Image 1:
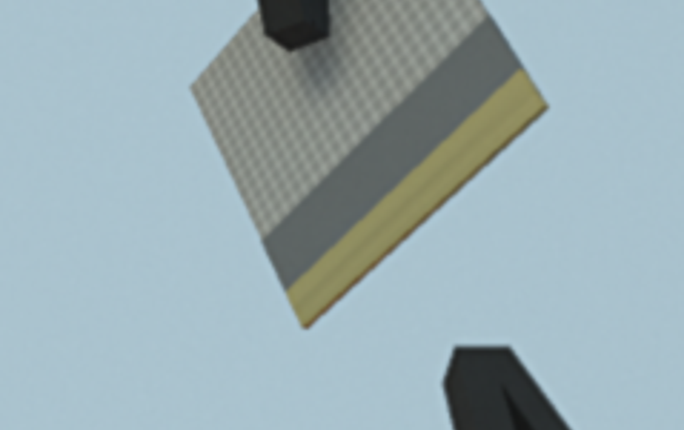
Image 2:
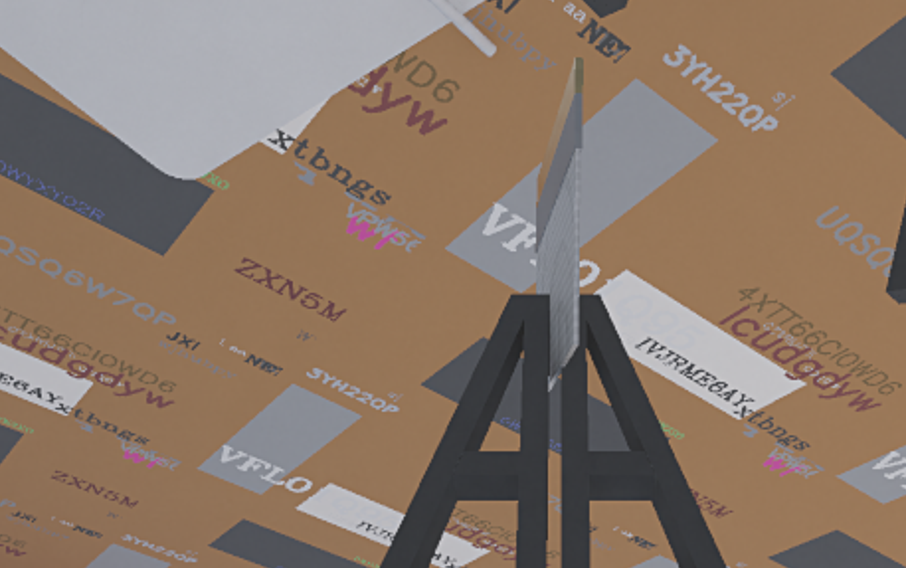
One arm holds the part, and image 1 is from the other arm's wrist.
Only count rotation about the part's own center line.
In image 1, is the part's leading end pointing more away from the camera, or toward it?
Toward
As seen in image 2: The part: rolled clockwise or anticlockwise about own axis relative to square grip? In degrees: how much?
Clockwise, 9 deg
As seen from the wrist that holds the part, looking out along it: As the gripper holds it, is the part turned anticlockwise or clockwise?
Clockwise
